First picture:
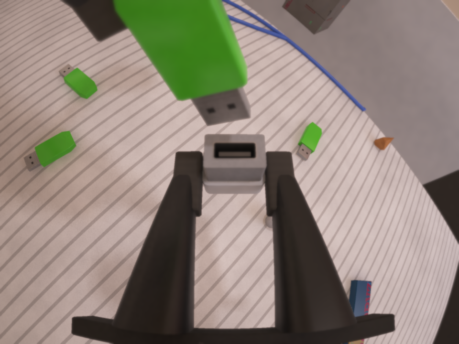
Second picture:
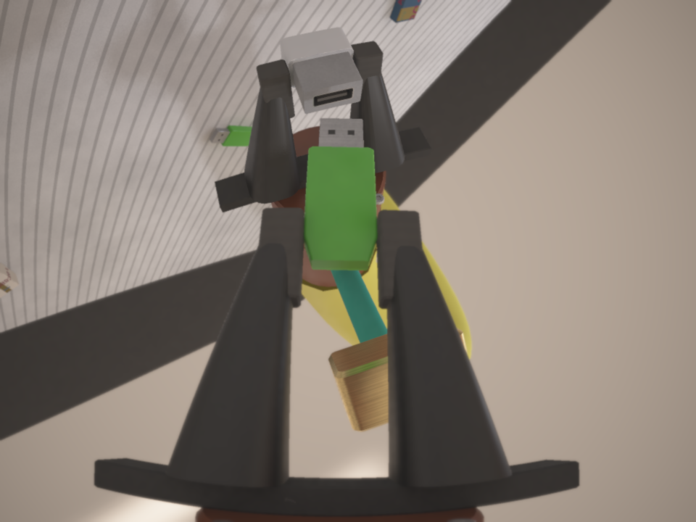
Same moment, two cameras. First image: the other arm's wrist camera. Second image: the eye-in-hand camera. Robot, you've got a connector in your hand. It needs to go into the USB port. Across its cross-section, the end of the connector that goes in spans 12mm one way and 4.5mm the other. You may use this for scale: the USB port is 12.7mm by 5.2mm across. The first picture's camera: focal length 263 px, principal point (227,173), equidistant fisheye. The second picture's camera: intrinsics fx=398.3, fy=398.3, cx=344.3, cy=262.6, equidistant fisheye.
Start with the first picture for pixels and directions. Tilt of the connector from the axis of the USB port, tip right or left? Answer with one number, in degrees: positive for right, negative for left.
19
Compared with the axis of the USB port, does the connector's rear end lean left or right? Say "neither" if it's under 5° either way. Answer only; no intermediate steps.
Left
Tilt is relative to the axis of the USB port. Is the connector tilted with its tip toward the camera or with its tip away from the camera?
It's tilted 9° with its tip toward the camera.
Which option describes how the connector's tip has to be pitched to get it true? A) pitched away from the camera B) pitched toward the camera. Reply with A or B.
A
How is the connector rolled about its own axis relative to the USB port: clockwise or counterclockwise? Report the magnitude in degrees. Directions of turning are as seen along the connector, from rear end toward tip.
Clockwise, 1°
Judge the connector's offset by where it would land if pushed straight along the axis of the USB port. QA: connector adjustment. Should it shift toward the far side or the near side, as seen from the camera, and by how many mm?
Near side, 4.0 mm
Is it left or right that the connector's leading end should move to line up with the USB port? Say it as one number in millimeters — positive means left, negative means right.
-2.0
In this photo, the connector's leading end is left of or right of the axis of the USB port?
Left
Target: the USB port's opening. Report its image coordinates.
(234,150)
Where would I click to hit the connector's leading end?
(228,116)
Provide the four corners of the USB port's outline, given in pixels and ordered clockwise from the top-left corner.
(213,142), (255,142), (256,158), (213,158)
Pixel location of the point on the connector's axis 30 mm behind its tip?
(178,20)
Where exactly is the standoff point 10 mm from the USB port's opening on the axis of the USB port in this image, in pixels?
(235,134)
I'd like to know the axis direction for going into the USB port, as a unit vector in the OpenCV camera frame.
[0.00, 0.34, 0.94]
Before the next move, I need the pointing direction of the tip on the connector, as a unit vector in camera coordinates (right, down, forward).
[0.32, 0.47, 0.82]
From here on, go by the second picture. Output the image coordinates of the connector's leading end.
(341,123)
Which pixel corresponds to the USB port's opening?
(333,97)
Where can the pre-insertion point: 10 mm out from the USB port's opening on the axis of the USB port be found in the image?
(343,121)
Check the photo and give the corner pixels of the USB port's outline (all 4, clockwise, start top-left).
(313,96), (353,87), (352,97), (313,106)
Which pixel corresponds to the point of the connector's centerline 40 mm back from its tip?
(340,248)
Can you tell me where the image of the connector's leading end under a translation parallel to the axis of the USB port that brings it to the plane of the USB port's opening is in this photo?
(327,90)
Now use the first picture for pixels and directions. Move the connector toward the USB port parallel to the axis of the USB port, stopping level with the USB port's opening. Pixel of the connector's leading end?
(228,138)
